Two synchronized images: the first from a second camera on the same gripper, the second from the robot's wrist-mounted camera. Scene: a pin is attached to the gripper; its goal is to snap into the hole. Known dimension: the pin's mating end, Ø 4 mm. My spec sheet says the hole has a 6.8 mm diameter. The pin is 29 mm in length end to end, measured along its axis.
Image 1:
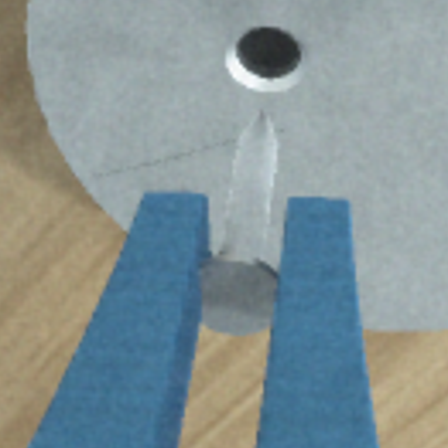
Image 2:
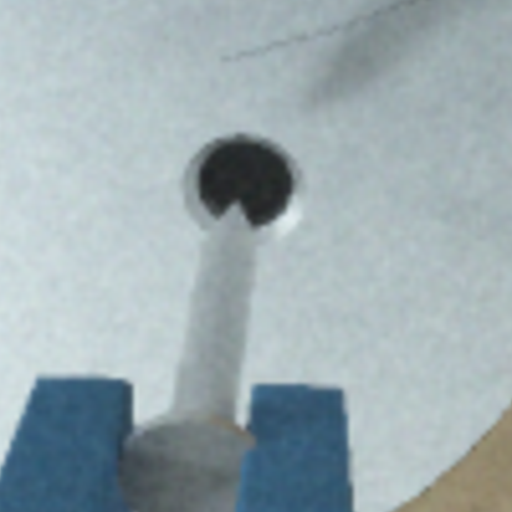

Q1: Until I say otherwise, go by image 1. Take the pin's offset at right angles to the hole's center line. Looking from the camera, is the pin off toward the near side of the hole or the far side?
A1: Far side

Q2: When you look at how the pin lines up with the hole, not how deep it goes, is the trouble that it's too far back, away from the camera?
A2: Yes

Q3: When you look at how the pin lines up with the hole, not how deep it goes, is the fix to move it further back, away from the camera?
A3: No

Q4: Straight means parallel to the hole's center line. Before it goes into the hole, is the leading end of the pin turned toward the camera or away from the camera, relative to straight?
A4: away

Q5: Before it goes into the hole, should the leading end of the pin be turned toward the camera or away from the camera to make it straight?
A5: toward
